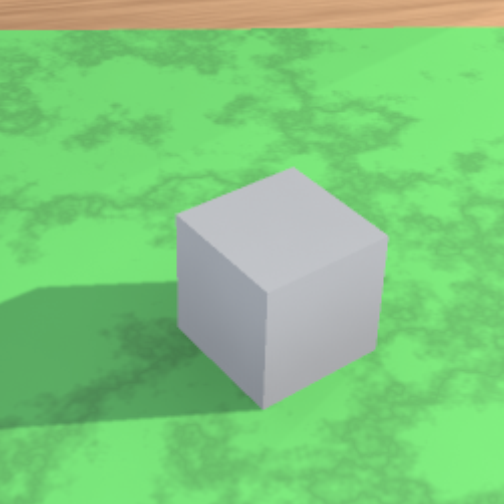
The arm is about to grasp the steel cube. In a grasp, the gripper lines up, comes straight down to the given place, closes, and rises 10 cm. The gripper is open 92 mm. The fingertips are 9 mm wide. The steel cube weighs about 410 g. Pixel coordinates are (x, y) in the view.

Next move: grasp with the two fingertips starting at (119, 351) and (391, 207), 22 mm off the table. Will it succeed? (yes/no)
yes
